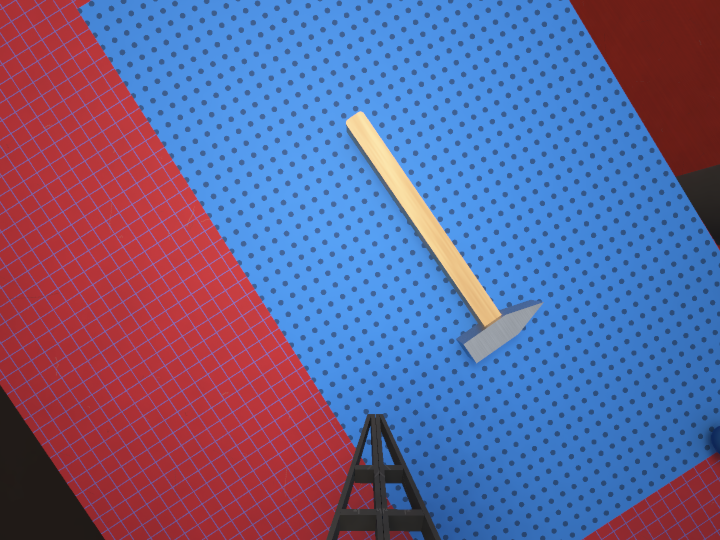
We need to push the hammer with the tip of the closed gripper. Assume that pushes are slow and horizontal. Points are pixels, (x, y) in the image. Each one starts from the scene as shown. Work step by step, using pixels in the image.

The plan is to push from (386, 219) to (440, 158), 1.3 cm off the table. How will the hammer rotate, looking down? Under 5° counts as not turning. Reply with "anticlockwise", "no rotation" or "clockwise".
Center of mass: (483, 313)
Looking along the push, its line passes 12.3 cm left of the center of mass.
Pushing on the left turns it clockwise.
Answer: clockwise

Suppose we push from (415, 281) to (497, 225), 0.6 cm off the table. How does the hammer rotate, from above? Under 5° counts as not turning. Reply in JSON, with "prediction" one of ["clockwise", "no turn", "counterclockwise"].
Center of mass: (483, 313)
Looking along the push, its line passes 5.8 cm left of the center of mass.
Pushing on the left turns it clockwise.
Answer: {"prediction": "clockwise"}

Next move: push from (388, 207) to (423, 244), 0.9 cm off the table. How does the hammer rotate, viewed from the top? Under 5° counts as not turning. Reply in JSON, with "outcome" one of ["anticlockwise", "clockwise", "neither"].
Center of mass: (483, 313)
Looking along the push, its line passes 0.4 cm left of the center of mass.
That leaves almost no lever to turn it.
Answer: {"outcome": "neither"}

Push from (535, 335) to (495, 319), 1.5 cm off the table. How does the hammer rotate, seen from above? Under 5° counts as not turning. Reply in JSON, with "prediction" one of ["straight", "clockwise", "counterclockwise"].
Center of mass: (483, 313)
Looking along the push, its line passes 0.1 cm left of the center of mass.
That leaves almost no lever to turn it.
Answer: {"prediction": "straight"}

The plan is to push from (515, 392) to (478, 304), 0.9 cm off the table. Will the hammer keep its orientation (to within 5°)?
Center of mass: (483, 313)
Looking along the push, its line passes 0.1 cm left of the center of mass.
That leaves almost no lever to turn it.
Answer: Yes.

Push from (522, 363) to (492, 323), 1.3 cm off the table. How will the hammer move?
Center of mass: (483, 313)
The line of the push goes through the center of mass.
That leaves almost no lever to turn it.
Answer: It slides along with almost no turn.
